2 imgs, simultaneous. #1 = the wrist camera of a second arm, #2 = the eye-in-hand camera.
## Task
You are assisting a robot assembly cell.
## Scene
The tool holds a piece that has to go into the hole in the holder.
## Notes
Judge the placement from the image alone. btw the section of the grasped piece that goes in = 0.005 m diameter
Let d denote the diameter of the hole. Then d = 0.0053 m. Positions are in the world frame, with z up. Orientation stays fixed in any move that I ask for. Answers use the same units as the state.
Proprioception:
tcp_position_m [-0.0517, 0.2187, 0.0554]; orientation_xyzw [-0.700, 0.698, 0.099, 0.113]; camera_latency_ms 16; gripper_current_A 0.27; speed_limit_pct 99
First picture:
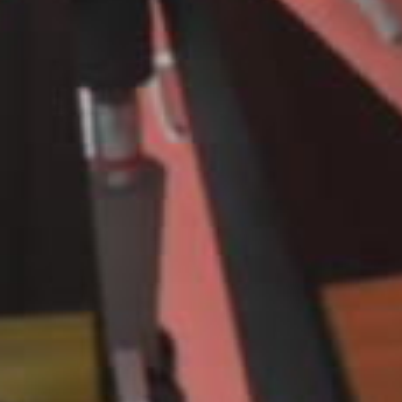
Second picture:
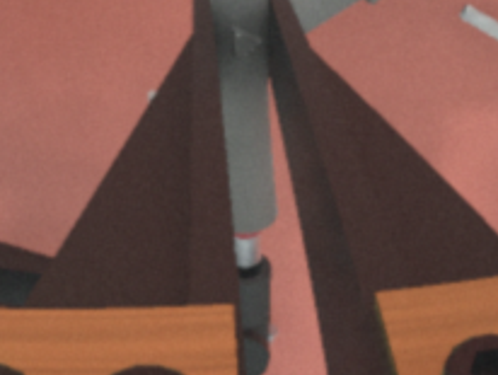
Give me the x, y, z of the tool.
[-0.0517, 0.2187, 0.0554]
